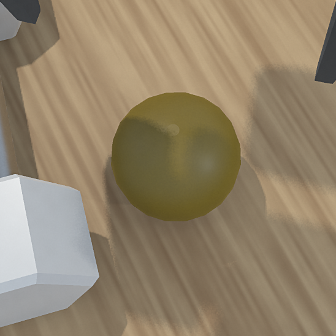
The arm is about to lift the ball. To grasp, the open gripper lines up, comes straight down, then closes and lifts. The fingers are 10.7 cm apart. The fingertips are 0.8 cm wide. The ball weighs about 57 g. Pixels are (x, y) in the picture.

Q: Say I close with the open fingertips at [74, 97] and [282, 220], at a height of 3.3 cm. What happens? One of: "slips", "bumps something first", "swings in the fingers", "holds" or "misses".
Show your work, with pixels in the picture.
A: Way in: clear.
The fingers overlap it by 2.4 cm from their tips.
Width at the pads: 5.5 cm
Once gripped, the pads press on it about 10° from head-on.
Weight: about 57 g
Center of mass: [176, 156], 0.2 cm horizontally from the middle of where it's gripped
The pads can hold that.
Answer: holds
